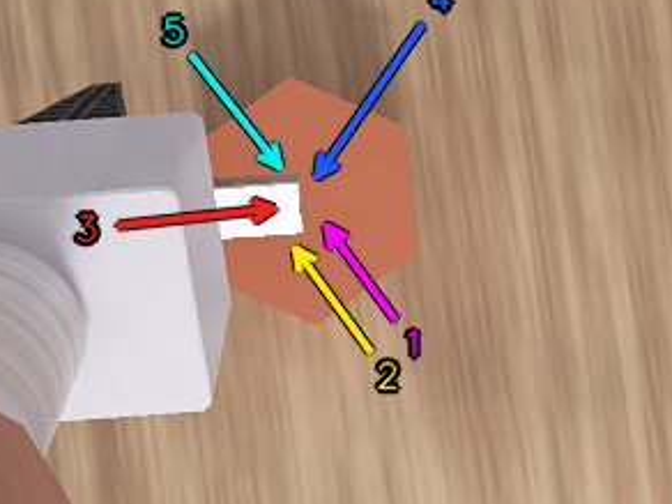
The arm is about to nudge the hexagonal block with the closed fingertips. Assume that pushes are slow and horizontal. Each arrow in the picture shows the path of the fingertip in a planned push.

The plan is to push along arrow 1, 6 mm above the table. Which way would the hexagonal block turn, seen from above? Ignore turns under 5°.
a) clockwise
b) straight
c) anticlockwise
b
